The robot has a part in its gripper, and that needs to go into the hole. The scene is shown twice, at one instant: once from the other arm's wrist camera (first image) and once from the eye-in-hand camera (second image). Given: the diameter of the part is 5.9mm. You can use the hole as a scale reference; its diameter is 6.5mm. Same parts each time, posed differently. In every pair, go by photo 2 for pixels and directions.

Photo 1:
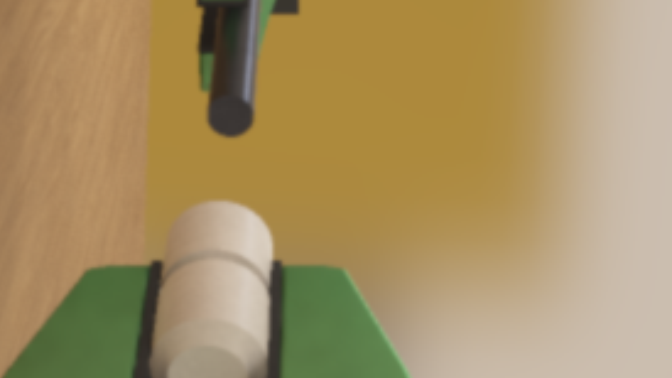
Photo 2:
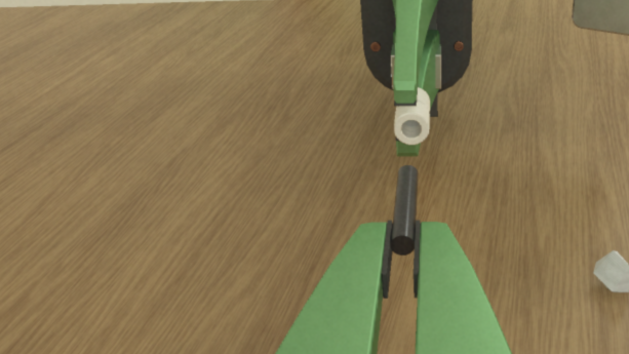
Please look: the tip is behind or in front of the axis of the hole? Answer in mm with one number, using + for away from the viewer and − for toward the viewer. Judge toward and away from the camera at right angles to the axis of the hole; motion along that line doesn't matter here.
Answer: 0.0

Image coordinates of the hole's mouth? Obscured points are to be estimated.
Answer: [411, 129]

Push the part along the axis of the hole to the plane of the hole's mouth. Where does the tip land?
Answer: [411, 129]

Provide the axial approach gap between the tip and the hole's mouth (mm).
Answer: 29.7

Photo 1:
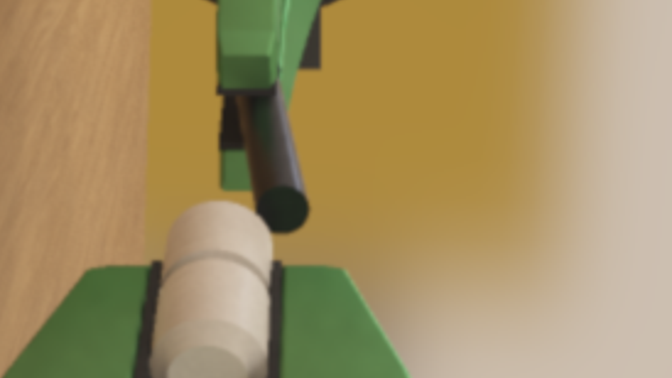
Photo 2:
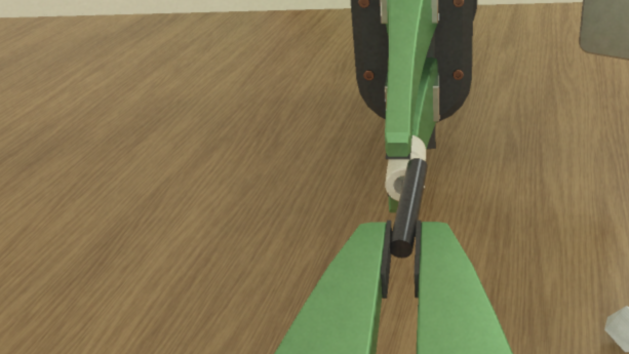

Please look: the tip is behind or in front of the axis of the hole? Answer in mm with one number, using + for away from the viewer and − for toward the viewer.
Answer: -7.2

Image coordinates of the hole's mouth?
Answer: [404, 186]

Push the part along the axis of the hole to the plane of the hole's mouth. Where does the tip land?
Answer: [417, 165]

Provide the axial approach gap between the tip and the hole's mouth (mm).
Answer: 0.9

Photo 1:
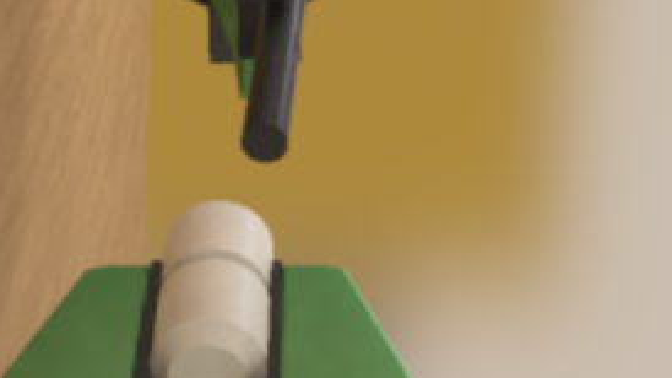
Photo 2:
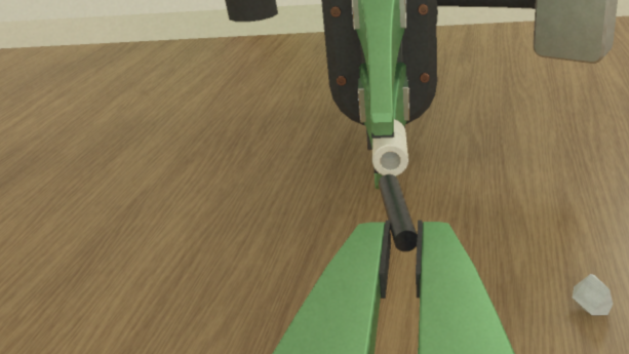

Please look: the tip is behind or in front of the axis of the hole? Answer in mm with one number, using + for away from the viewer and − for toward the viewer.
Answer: -4.3

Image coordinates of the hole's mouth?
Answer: [390, 161]

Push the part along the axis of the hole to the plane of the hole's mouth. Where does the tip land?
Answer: [387, 148]

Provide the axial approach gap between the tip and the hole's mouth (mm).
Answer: 24.1

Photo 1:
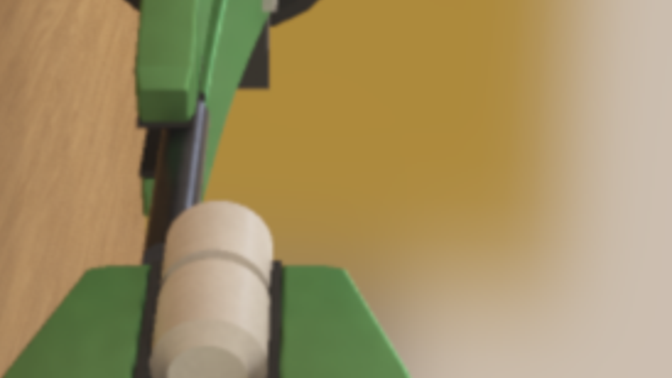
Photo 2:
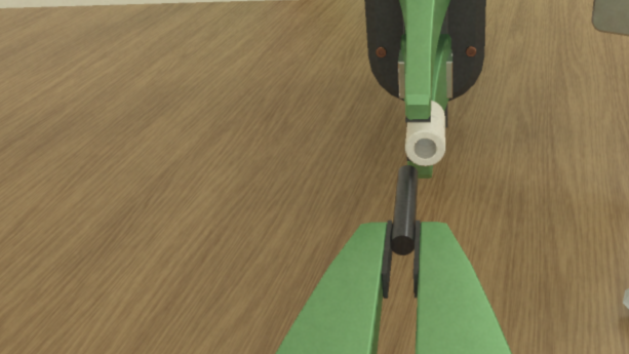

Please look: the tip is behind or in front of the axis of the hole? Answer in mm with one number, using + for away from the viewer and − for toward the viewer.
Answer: 6.5

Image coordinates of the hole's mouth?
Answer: [425, 149]

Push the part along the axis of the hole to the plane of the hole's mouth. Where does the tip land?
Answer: [408, 168]

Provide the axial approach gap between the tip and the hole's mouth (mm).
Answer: 3.6

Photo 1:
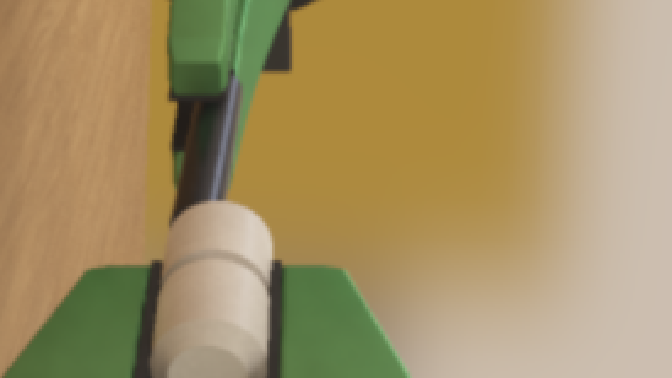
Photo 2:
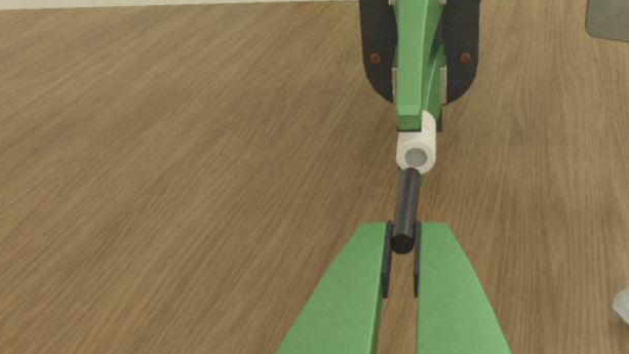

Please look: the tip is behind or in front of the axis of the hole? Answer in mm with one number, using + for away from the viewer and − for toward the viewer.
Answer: 3.1

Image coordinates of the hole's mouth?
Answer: [415, 158]

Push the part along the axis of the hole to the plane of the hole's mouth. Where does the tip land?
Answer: [411, 167]

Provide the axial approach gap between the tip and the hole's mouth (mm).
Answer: 5.4
